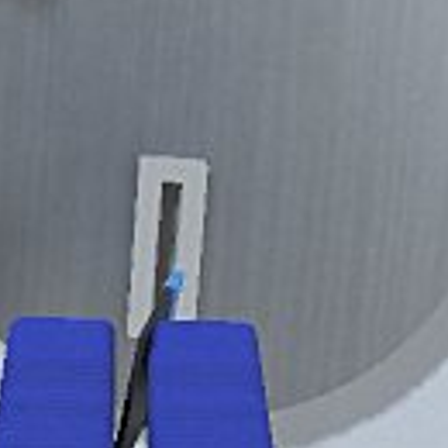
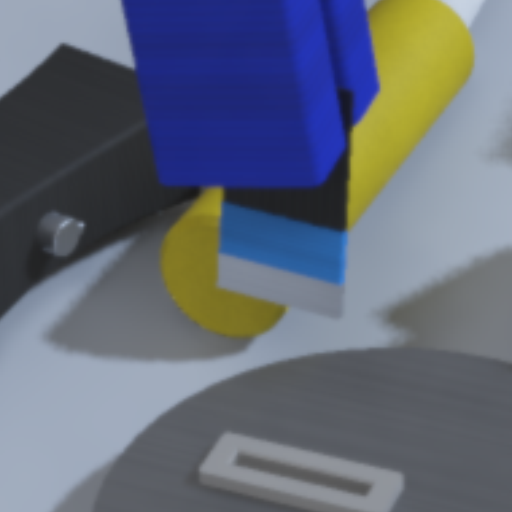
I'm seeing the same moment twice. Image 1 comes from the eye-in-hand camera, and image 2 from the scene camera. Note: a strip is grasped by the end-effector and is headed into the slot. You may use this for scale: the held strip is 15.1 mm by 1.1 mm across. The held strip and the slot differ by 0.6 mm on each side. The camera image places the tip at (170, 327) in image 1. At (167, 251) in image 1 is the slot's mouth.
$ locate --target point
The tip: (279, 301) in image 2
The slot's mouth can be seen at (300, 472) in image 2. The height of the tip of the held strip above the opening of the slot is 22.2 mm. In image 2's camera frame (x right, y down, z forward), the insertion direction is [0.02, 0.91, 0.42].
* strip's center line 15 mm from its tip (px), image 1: (145, 375)
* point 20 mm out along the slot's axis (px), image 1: (170, 301)
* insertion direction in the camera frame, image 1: [0.11, -0.19, 0.98]
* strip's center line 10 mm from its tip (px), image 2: (283, 215)
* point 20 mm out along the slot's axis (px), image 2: (298, 322)
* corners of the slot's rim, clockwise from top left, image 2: (238, 450), (372, 482), (365, 494), (230, 462)
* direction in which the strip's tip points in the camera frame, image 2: [-0.04, 0.96, 0.27]
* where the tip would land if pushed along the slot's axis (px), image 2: (282, 468)
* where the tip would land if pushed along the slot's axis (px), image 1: (166, 269)
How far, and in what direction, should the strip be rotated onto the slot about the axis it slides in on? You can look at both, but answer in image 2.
8 degrees counterclockwise
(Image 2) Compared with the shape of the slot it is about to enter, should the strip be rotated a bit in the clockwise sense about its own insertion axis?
No
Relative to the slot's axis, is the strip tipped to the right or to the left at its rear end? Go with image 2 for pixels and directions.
right
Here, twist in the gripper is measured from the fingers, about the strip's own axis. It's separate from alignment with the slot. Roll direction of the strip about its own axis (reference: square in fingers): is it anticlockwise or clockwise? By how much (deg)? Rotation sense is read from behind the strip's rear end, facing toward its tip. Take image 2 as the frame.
11° clockwise
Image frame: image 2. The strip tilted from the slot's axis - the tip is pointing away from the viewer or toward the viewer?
toward
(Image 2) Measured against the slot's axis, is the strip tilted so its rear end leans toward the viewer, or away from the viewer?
away
